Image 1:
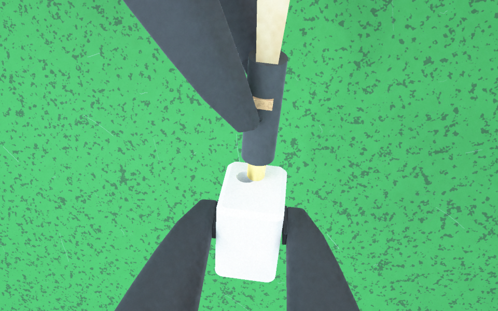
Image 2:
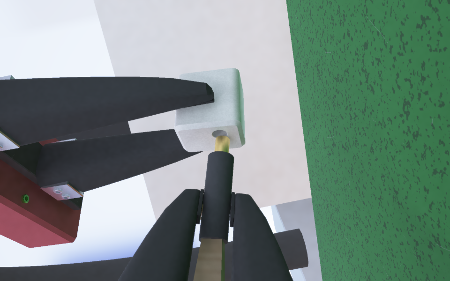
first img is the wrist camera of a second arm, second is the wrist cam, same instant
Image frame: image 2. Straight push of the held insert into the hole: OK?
Not yet. Swing the held insert's back end 4.8° right, pivoting on its tip. Move the held insert 1.4 mm left and 3.3 mm to the near side. Then slide it straight in.
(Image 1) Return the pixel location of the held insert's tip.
(255, 175)
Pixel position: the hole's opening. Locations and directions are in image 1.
(246, 176)
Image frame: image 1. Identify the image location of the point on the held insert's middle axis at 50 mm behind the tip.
(268, 53)
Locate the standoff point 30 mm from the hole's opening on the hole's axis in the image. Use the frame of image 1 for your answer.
(251, 105)
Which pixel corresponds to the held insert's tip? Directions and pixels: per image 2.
(222, 139)
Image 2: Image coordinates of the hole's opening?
(219, 134)
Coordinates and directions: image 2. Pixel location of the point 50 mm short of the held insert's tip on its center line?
(213, 243)
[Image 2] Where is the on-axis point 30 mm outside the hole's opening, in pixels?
(219, 193)
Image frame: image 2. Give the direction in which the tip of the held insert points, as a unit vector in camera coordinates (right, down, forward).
[0.08, -0.86, 0.51]
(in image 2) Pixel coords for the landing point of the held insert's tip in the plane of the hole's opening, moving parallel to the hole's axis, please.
(222, 138)
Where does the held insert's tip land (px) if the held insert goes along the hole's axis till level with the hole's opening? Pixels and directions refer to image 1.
(255, 176)
